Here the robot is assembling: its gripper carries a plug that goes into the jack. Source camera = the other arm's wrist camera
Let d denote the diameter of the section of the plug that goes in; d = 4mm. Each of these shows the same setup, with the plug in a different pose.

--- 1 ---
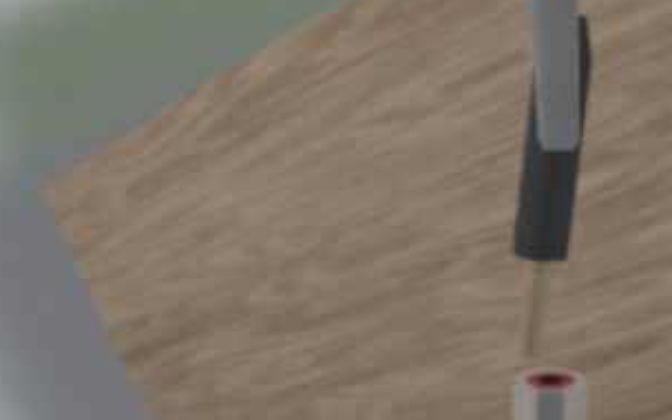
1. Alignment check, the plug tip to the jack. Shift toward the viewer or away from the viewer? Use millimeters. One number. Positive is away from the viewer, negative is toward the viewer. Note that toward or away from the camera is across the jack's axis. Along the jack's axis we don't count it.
1.7
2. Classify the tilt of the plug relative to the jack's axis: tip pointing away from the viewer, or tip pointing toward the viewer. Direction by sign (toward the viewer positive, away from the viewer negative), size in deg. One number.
0
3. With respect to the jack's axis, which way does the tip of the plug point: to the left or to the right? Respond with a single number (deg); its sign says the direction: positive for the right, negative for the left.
-7
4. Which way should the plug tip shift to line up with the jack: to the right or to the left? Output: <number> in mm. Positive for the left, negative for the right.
-4.0

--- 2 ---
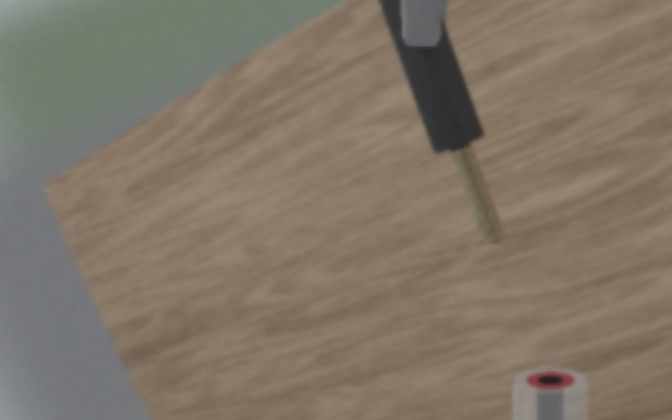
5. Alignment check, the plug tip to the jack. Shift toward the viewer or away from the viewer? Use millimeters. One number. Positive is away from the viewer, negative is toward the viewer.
-5.6
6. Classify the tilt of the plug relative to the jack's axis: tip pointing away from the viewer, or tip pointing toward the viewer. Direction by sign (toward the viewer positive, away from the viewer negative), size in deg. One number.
1
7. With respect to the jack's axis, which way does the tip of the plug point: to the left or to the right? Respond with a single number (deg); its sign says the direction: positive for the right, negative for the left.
20
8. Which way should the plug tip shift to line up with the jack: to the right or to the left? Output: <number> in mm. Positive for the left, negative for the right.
-9.3

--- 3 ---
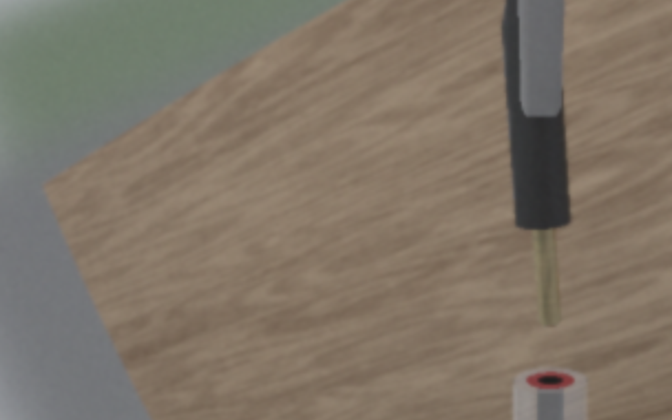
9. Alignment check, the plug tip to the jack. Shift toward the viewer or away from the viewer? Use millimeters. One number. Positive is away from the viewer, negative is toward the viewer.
0.0
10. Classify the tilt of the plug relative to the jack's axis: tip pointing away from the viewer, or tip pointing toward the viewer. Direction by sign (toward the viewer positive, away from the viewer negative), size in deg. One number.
-2
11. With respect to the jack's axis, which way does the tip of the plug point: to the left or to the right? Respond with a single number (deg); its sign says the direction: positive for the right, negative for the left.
4
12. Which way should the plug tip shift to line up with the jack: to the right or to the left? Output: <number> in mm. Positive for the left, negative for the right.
0.0
